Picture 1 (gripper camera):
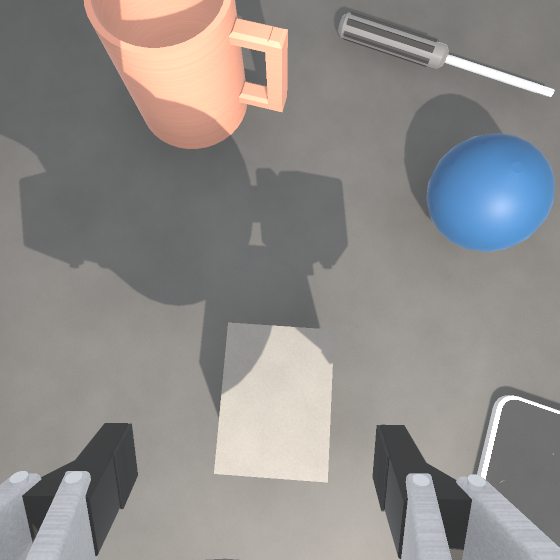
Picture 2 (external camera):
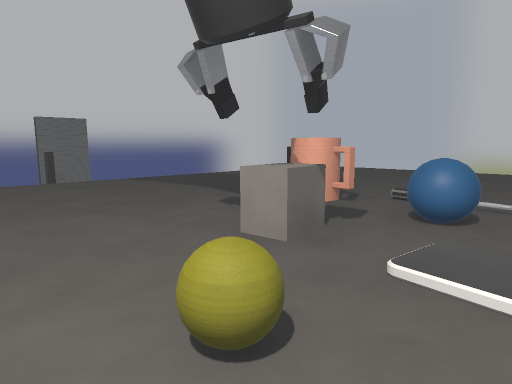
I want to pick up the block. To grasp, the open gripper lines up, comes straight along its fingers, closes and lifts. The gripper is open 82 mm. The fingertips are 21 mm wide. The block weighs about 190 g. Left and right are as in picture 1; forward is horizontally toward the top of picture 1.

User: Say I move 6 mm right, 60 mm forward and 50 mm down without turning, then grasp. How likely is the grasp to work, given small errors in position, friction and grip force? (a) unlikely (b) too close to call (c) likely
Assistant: b

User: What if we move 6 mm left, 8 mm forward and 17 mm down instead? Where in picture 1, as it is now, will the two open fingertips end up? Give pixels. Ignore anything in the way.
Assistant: (136, 421) and (350, 422)

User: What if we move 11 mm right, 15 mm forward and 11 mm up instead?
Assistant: (160, 405) and (412, 407)

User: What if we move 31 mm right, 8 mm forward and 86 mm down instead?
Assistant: (246, 407) and (399, 408)

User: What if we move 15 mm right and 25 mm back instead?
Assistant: (176, 530) and (424, 532)
